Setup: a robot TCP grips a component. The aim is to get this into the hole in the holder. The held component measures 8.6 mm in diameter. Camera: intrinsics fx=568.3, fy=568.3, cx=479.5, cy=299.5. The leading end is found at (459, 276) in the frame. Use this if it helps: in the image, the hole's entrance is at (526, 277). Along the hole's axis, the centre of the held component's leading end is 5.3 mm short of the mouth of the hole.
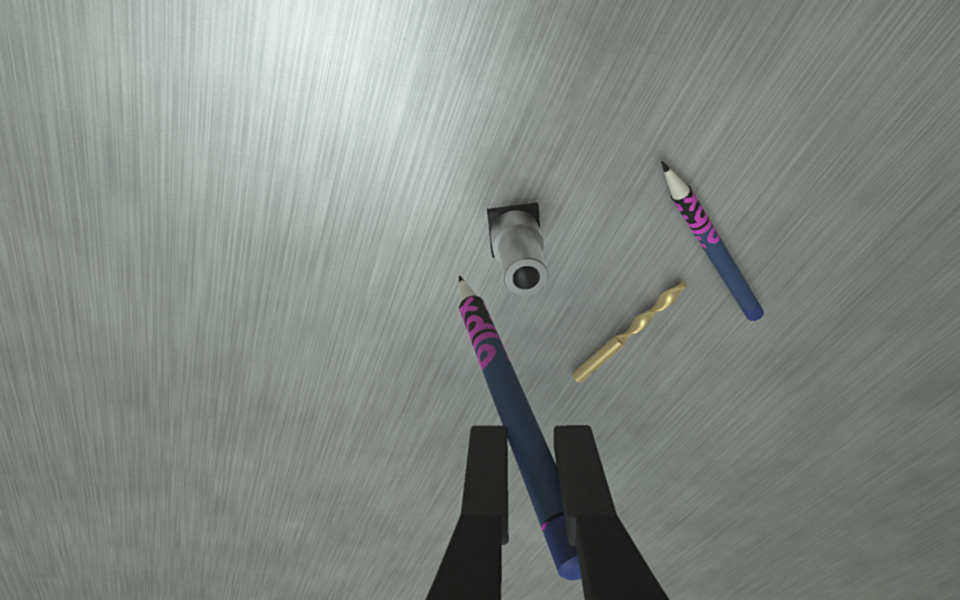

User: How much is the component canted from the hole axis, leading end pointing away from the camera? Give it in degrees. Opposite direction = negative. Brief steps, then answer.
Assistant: If it were straight, the component would be seen about 32° from end-on
It's seen about 36° from end-on
Its rear end leans 36 - 32 = 4° further from the camera, so its leading end points nearer to the camera
Final answer: -4

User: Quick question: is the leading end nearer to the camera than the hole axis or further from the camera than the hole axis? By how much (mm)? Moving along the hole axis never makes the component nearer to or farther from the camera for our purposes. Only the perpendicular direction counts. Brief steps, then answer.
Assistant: Leading end at (459, 276), hole at (526, 277)
Gap along the axis ≈ 5.3 mm
Pushed straight in, it lands at (459, 268)
Its miss has a component of 19.8 px nearer to the camera
Scale that way ≈ 2.34 px/mm
Offset = 19.8 / 2.34 = 8.5 mm
Final answer: Nearer, 8.5 mm

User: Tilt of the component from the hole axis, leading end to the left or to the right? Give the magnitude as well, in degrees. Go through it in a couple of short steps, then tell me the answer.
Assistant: Leading end at (459, 276)
50 mm back along its center line: (498, 371)
If it were straight, that would be at (465, 370)
The difference has a component of 31.6 px to the right
At about 3.56 px/mm, that's 31.6 / 3.56 = 8.9 mm
Its rear end leans asin(8.9 / 50) = 10° that way, so its leading end points to the left
Final answer: Left, 10 deg

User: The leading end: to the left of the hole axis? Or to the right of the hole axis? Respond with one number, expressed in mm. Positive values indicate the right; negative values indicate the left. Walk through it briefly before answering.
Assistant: Leading end at (459, 276), hole at (526, 277)
Gap along the axis ≈ 5.3 mm
Pushed straight in, it lands at (459, 268)
Its miss has a component of 64.9 px to the left
Scale that way ≈ 2.76 px/mm
Offset = 64.9 / 2.76 = 23.5 mm
Final answer: -23.5

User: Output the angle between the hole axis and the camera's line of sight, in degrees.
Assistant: 33 deg

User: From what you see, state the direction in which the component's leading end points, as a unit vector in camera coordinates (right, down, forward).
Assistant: [-0.25, -0.57, 0.78]
